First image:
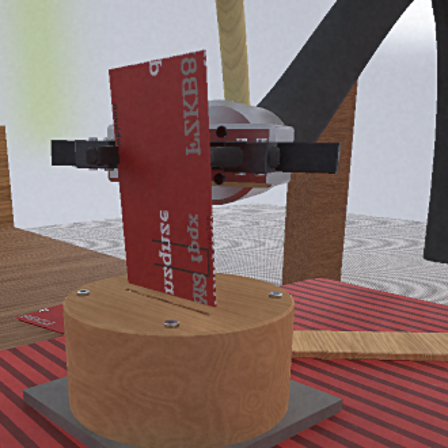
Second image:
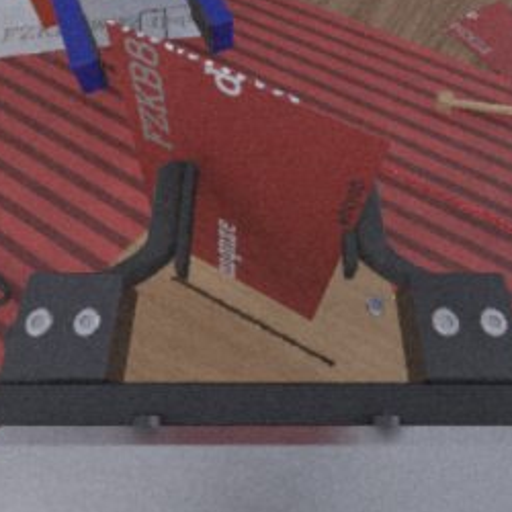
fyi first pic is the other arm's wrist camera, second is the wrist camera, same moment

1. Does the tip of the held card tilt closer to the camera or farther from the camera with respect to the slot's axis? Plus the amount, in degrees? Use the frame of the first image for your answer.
Farther, 1°
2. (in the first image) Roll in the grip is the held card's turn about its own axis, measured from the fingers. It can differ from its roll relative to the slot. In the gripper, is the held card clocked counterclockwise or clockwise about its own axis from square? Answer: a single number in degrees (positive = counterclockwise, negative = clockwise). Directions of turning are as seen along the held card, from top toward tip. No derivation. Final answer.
-28
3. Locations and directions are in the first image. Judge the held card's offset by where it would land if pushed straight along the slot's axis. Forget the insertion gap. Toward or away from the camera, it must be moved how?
Away from the camera
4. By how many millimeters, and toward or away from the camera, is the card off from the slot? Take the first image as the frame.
11.8 mm toward the camera.
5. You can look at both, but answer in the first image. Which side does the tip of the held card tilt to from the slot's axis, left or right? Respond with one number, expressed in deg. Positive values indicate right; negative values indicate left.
3
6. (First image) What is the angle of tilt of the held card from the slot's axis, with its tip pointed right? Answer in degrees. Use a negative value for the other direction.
3
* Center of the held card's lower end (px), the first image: [168, 294]
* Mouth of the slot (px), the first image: [165, 301]
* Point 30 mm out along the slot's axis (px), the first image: [164, 230]
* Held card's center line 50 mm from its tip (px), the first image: [159, 165]
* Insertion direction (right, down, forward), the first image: [0.02, 0.95, 0.31]
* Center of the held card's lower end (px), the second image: [231, 275]
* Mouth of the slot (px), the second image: [249, 317]
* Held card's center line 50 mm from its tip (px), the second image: [233, 188]
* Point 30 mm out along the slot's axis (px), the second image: [248, 285]
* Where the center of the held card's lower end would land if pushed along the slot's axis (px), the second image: [231, 282]
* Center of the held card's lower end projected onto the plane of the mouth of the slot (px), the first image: [168, 309]
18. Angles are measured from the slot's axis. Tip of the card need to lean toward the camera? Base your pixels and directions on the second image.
No
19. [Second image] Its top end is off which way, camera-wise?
Away from the camera.
